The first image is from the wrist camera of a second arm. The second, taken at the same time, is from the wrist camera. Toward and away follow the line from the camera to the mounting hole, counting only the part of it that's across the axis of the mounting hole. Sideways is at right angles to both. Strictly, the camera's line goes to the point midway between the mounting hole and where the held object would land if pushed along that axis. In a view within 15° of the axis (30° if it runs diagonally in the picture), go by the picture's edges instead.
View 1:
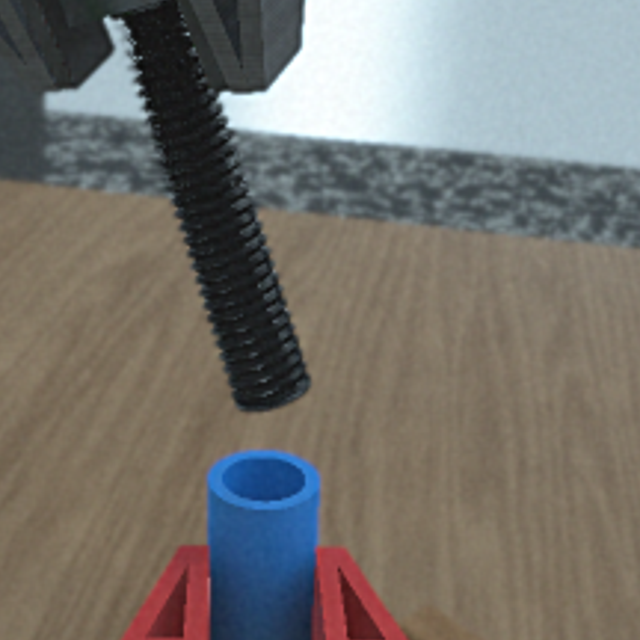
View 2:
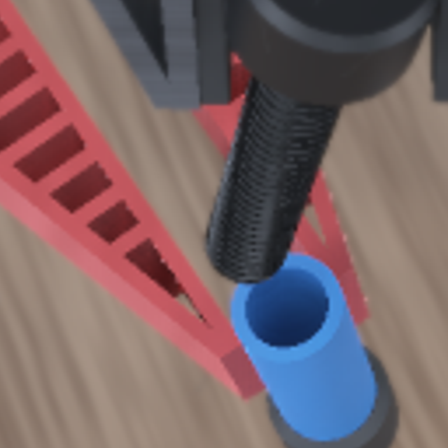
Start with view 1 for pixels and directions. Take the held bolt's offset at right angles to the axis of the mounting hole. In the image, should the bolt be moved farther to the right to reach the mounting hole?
No
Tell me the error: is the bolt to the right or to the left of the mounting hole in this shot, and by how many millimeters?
To the right, 1 millimeter
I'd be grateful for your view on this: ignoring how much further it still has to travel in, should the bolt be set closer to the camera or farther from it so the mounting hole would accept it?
farther
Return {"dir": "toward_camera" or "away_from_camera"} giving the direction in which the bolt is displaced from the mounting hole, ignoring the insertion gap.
{"dir": "toward_camera"}
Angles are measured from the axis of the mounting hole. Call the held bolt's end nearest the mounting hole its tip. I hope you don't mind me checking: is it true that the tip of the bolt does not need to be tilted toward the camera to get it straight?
Yes
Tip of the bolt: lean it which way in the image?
Left
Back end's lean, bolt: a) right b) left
b
